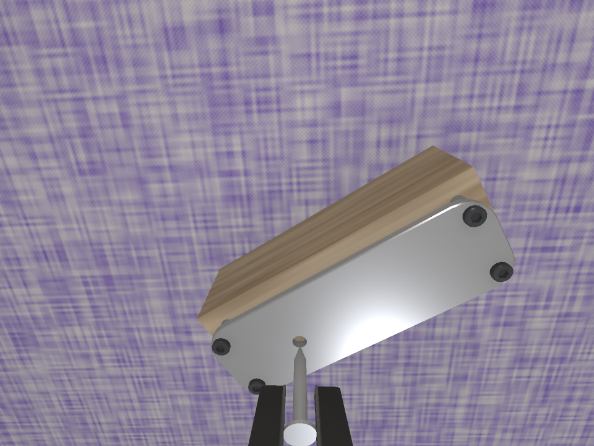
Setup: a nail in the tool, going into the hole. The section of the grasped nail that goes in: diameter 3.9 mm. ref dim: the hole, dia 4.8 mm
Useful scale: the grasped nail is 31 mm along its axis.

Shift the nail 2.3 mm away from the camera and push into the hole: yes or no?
No. That move goes the wrong way. Move the nail 2.3 mm toward the camera. Then push it straight in.
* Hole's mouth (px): [299, 341]
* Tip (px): [300, 347]
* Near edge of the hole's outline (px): [299, 335]
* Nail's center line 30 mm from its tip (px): [300, 431]
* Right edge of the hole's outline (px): [306, 341]
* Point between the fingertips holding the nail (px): [300, 390]
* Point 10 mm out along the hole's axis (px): [299, 364]
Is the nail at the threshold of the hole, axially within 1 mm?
Yes
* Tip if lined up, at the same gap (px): [299, 342]
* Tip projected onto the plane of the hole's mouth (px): [300, 347]
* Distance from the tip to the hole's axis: 2.3 mm
